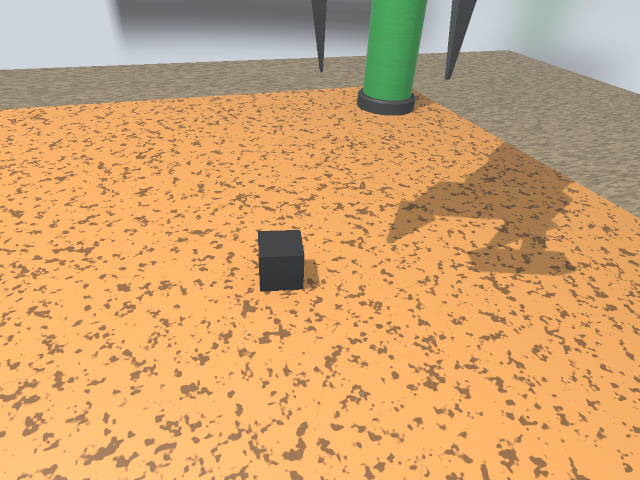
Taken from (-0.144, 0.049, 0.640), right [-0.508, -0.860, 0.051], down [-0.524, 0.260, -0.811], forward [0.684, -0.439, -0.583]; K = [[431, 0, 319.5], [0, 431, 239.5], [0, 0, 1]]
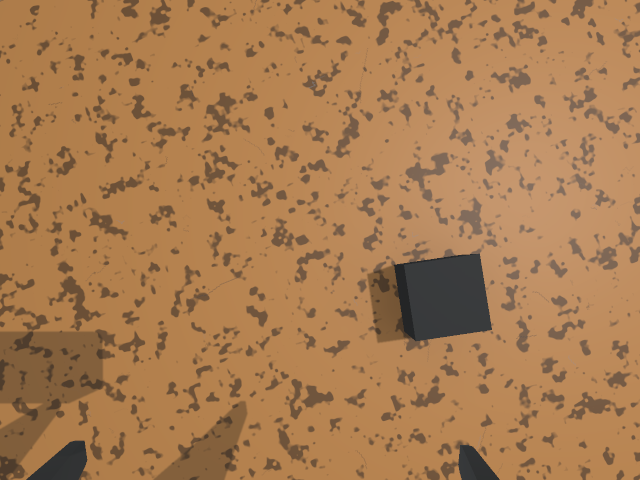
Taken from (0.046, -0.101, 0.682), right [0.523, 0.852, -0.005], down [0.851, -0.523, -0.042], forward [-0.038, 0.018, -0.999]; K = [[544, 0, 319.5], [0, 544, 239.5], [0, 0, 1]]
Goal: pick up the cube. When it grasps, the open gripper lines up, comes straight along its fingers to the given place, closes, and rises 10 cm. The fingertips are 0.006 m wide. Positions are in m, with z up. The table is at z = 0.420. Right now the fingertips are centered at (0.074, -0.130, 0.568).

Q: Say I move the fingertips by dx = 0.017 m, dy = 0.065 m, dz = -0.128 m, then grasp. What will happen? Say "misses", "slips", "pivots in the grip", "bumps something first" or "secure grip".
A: secure grip
